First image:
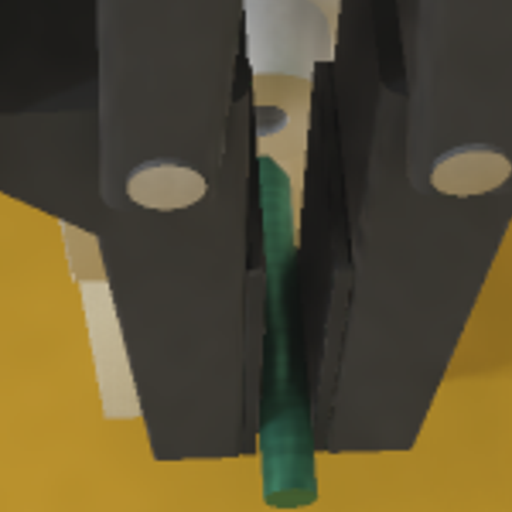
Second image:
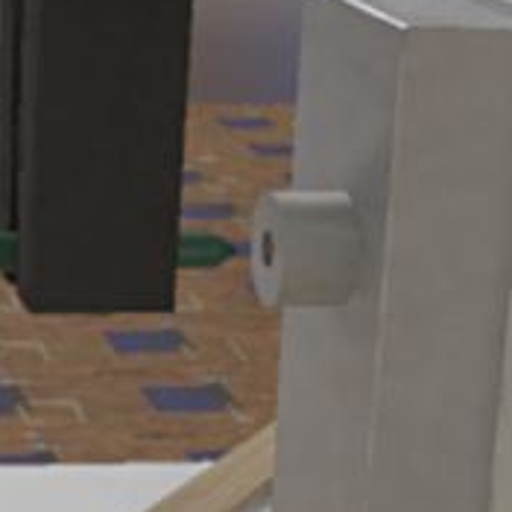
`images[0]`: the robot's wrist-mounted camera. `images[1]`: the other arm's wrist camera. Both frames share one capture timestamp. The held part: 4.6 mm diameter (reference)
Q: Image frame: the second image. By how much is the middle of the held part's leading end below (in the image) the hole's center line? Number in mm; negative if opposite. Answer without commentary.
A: 0
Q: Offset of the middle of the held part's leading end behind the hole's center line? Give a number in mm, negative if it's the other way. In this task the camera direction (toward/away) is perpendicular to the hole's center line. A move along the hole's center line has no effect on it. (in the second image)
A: 0
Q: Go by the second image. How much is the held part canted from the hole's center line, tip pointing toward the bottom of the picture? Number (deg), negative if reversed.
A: 0
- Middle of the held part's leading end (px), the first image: [264, 158]
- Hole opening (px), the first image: [262, 120]
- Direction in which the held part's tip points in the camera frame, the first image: [-0.03, -0.89, 0.46]
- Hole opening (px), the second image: [267, 249]
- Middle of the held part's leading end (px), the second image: [235, 250]
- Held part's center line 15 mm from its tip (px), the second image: [120, 250]
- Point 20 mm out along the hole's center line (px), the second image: [115, 249]
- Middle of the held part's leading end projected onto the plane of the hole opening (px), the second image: [267, 250]
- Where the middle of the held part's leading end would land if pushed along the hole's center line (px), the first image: [261, 121]
